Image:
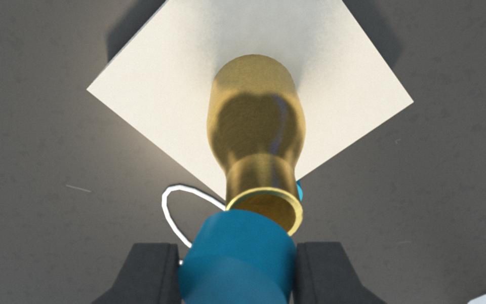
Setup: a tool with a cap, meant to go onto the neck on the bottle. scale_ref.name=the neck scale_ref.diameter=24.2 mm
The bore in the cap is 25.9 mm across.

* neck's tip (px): x=263, y=218
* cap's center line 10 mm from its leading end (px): x=237, y=276
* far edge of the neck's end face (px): x=265, y=244
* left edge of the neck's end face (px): x=226, y=220
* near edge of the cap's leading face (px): x=244, y=209
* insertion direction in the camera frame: [-0.02, -0.56, 0.83]
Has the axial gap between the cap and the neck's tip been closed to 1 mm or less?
no
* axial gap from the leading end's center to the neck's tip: 10.9 mm
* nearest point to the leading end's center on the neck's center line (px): x=266, y=246
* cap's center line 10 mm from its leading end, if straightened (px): x=248, y=278
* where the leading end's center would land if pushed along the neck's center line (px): x=246, y=221
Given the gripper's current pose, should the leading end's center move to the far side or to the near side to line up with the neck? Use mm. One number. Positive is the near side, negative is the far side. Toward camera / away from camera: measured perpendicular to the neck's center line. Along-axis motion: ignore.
0.5
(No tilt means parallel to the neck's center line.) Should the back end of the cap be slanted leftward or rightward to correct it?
It should be slanted rightward.
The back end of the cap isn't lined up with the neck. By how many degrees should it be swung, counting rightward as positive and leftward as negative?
+16.6°
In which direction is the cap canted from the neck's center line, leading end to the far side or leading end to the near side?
far side
